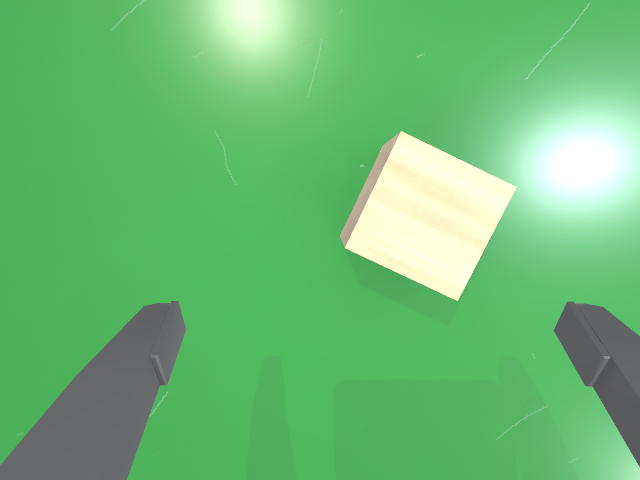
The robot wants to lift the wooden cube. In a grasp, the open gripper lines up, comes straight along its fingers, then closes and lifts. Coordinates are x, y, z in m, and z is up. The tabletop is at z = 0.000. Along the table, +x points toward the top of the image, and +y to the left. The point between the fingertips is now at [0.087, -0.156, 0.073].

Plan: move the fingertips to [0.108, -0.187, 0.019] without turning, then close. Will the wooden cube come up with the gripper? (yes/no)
yes

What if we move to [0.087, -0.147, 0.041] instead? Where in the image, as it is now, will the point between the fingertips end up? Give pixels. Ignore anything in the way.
[327, 284]
